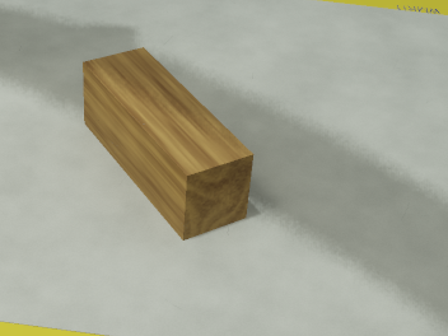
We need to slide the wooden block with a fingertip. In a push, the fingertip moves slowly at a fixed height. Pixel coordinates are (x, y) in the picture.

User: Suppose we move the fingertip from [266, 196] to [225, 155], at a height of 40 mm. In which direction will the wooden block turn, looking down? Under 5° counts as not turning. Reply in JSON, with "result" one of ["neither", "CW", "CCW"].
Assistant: {"result": "neither"}
